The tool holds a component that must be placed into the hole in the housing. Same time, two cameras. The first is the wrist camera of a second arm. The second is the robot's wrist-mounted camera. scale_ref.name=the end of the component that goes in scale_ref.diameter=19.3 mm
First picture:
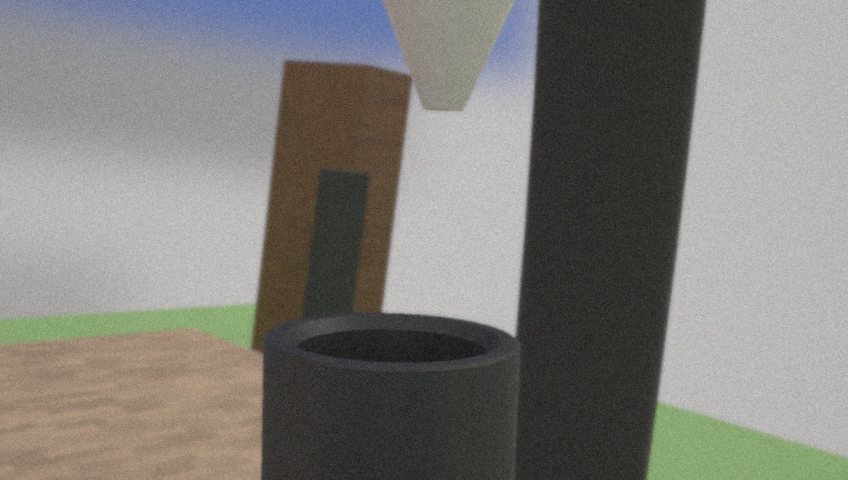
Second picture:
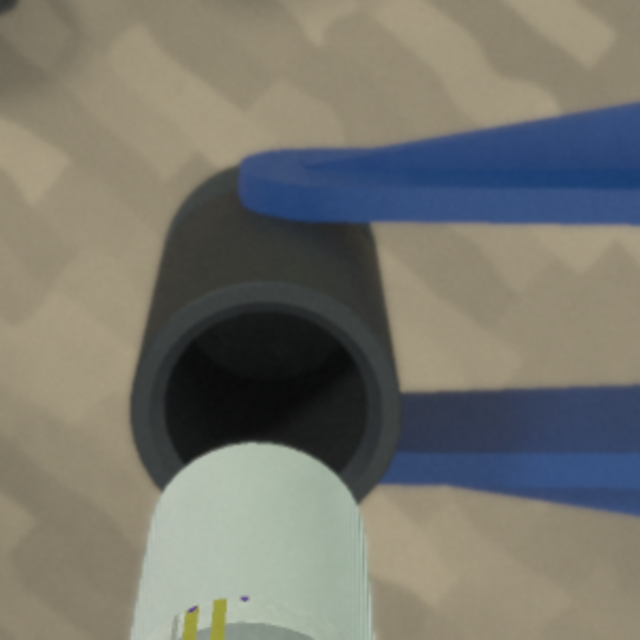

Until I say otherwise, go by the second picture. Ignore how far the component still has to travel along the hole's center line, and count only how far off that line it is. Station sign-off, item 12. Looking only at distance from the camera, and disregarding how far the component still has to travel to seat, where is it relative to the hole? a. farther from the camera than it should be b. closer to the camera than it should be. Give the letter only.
b

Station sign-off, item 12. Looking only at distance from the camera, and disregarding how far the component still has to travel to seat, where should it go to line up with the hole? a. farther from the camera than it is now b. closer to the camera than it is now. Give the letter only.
a
